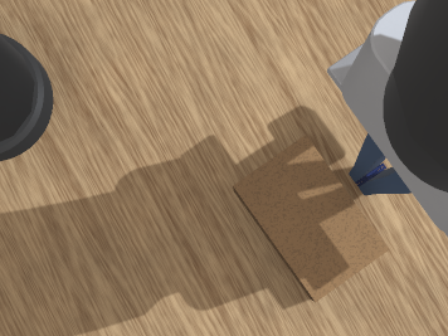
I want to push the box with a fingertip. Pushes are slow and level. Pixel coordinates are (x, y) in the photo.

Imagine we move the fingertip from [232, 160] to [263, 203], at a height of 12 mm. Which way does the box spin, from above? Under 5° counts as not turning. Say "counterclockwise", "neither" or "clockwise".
counterclockwise
